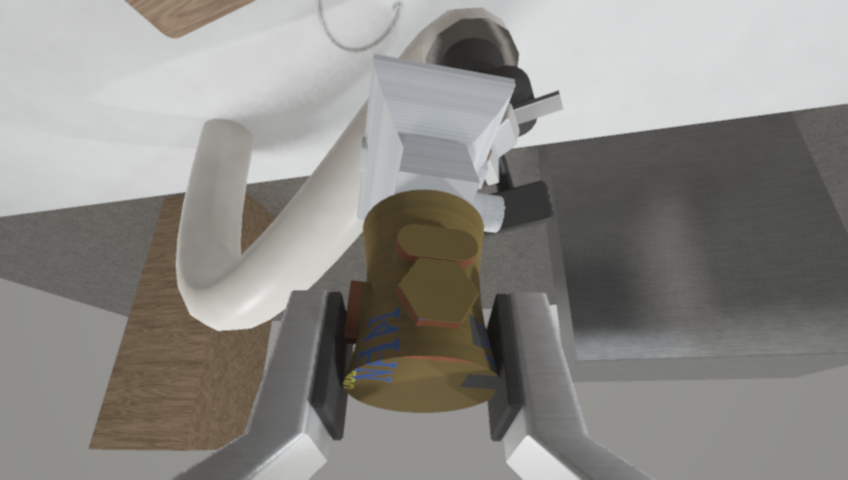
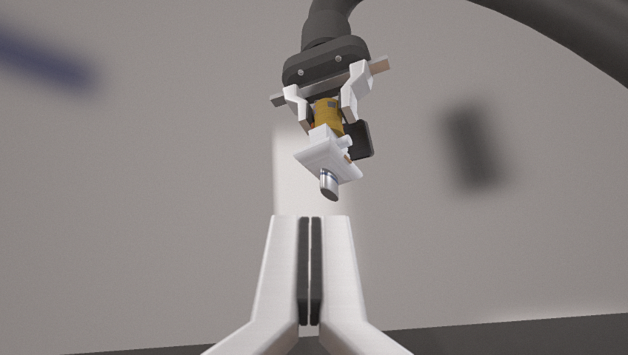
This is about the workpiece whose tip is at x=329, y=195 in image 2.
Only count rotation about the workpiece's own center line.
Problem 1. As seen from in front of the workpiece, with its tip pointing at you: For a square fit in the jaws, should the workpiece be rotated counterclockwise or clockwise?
clockwise

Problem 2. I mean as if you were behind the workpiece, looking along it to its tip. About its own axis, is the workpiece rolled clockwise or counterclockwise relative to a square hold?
clockwise

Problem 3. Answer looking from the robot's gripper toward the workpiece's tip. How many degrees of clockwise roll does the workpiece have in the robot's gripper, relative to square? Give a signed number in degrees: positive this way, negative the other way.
10
